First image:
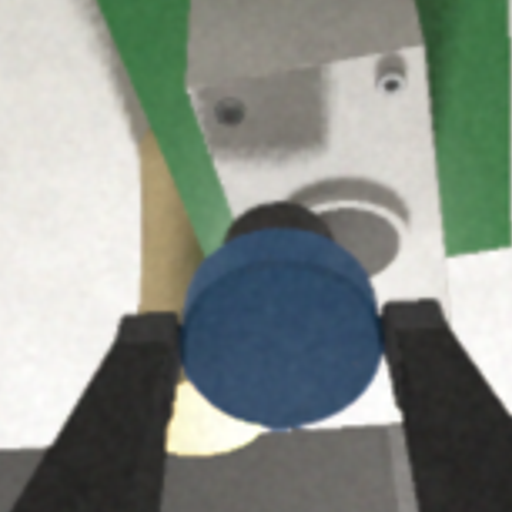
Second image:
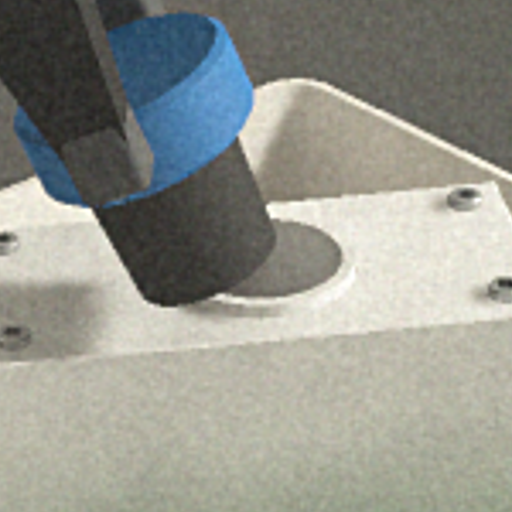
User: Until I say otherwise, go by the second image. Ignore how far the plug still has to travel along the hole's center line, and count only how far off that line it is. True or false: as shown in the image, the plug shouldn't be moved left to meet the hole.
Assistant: True

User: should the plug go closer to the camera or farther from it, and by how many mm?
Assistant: farther from the camera, 11.0 mm

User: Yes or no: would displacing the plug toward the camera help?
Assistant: No

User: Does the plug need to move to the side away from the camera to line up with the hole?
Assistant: Yes

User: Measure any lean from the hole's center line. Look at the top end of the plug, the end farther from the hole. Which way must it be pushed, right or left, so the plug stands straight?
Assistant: Right
